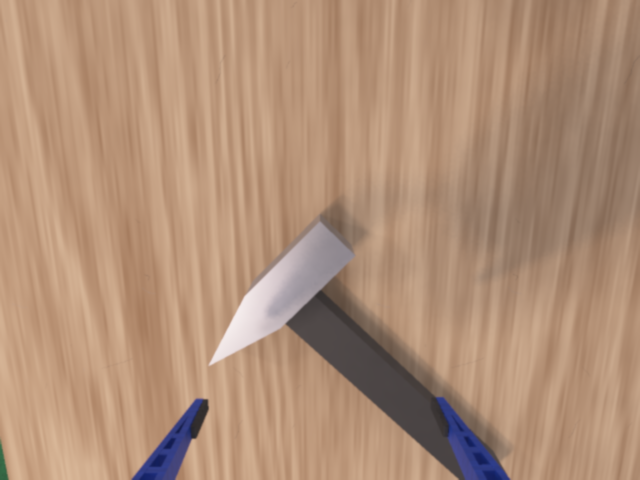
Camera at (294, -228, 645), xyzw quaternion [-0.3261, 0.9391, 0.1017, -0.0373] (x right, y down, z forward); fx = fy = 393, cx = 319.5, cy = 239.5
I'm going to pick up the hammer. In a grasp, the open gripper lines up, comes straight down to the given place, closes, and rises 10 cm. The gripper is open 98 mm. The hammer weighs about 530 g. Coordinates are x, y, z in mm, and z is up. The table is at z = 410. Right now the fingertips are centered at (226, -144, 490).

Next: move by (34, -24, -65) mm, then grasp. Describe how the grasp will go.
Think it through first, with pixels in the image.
Open fingertips: (214, 272) and (383, 272)
Their height above the table: 16 mm
Way in: clear.
The fingers overlap it by 11 mm from their tips.
Width at the pads: 42 mm
Once gripped, the pads press on it about 30° from head-on.
Weight: about 530 g
Center of mass: (297, 295), 15 mm horizontally from the middle of where it's gripped
That's more twist than the pads can resist.
Answer: It swings in the fingers, since they grip too far from its center of mass.

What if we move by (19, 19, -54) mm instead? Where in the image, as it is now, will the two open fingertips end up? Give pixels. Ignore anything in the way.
(188, 350) and (358, 349)

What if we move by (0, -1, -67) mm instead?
(239, 334) and (400, 333)

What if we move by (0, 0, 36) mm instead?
(180, 467) and (458, 465)

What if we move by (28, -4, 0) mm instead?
(161, 361) and (388, 360)
